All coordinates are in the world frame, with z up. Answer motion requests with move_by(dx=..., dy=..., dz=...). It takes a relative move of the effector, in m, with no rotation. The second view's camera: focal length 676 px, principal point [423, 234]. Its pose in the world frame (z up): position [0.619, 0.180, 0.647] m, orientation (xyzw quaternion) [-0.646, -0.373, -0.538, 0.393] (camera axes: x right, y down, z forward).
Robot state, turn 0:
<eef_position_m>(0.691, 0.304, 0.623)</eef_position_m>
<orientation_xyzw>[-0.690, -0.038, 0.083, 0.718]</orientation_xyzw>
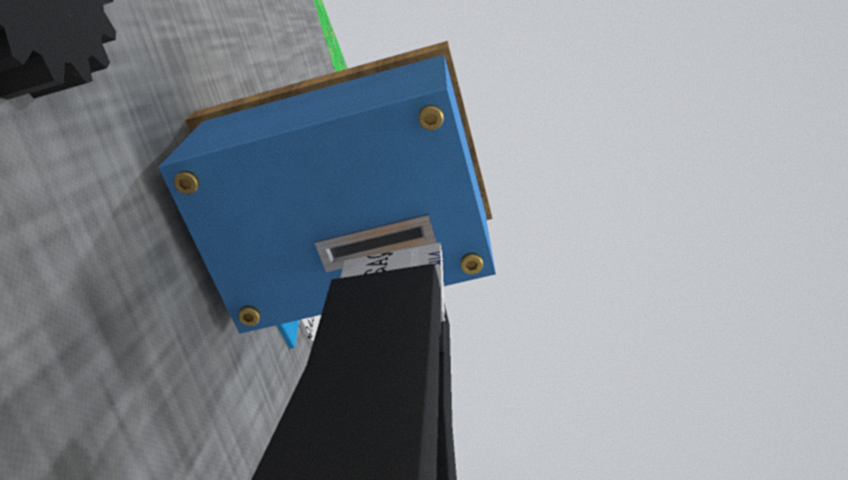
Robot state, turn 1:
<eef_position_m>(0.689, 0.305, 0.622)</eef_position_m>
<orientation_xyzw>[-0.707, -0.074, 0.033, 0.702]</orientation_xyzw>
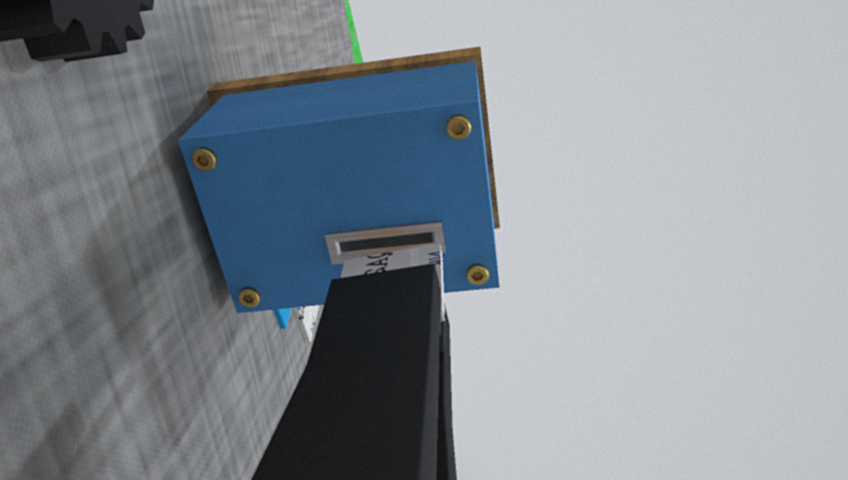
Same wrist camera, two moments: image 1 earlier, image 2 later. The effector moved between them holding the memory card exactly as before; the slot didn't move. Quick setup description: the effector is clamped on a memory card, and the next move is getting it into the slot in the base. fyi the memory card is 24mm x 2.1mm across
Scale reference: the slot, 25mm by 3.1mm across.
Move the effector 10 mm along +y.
move_by(dx=0.000, dy=0.010, dz=0.000)
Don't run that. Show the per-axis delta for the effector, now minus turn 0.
(-0.002, 0.001, -0.001)
